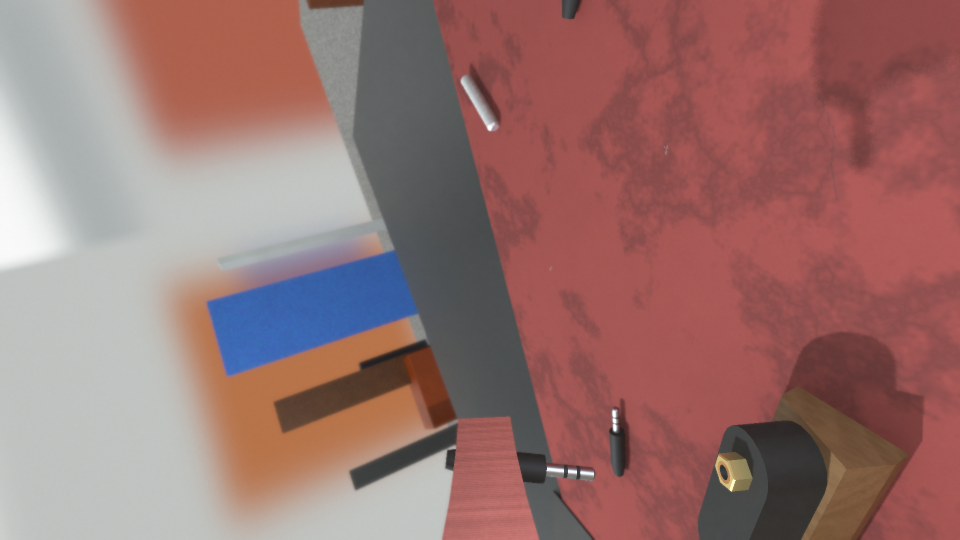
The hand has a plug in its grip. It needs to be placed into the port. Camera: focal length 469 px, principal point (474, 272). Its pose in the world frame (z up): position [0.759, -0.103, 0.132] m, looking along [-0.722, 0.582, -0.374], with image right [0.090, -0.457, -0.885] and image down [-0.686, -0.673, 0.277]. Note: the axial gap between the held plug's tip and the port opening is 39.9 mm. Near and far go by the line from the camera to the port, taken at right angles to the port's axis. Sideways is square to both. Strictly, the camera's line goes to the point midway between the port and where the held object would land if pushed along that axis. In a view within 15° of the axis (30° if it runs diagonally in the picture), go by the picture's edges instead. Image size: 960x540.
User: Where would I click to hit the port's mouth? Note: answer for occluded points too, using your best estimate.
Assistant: (723, 472)

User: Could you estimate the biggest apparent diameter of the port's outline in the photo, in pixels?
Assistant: 16

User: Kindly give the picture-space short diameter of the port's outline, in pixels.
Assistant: 7

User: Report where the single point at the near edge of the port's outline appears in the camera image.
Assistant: (727, 472)

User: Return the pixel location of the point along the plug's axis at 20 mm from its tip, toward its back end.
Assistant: (521, 466)

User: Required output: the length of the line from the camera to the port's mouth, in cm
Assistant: 16.6 cm

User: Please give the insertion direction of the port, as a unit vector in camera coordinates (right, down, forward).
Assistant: [1.00, -0.08, 0.03]

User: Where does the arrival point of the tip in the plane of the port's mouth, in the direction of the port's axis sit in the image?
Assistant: (736, 460)

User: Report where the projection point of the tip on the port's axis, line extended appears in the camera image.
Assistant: (588, 485)

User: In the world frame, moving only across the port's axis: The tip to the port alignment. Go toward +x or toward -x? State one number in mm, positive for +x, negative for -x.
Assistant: -9.5

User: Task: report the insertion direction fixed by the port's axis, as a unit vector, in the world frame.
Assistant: [0.13, -0.38, -0.92]

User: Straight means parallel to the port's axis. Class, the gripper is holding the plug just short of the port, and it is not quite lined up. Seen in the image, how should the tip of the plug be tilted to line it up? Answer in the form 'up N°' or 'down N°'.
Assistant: up 10.2°

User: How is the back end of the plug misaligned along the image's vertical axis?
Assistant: Tilted up

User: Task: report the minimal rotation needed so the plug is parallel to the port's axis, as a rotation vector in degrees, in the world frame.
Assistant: [8, -6, 4]

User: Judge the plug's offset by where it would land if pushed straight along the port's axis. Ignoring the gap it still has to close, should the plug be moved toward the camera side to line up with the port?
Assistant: No

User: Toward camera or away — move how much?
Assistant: 9.2 mm away from the camera.
